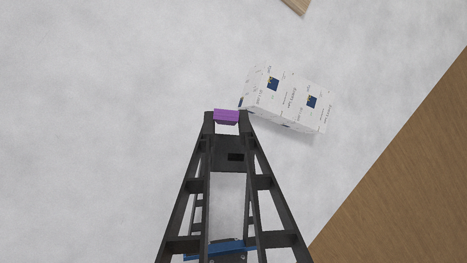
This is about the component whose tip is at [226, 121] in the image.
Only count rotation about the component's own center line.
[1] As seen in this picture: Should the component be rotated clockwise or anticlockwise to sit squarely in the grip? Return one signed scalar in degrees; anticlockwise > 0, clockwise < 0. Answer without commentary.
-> 8
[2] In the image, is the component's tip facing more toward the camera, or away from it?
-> away
